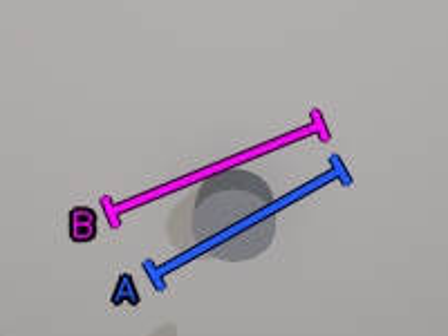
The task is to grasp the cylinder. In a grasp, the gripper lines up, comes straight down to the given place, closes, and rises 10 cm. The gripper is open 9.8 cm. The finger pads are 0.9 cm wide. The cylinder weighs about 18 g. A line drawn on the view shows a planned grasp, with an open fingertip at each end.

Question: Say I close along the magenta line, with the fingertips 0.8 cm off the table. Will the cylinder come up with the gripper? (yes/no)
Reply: no
